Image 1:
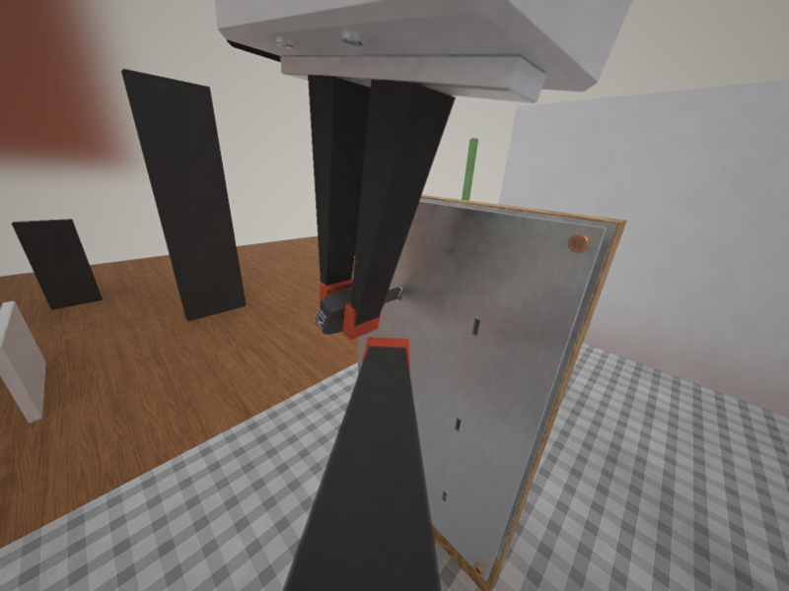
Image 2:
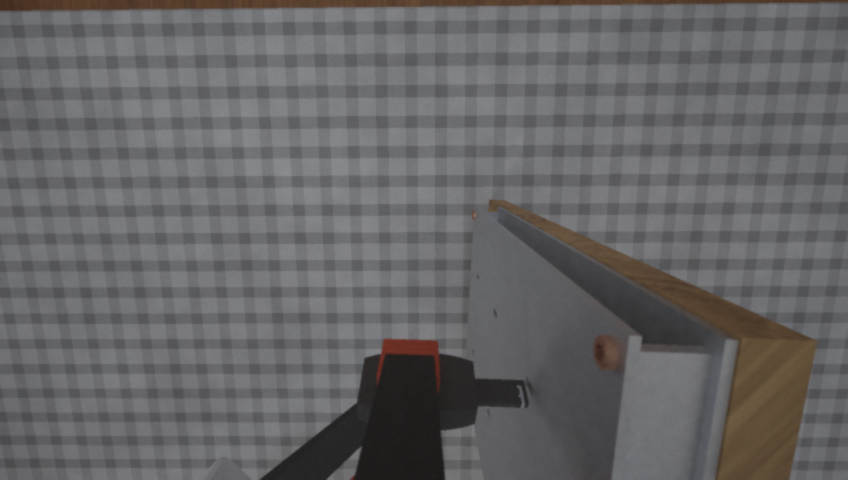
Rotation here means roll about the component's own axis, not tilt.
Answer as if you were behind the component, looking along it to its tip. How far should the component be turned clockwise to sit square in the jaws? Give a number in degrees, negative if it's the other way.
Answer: -15
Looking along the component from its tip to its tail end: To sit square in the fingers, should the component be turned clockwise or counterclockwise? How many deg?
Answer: Clockwise, 15°
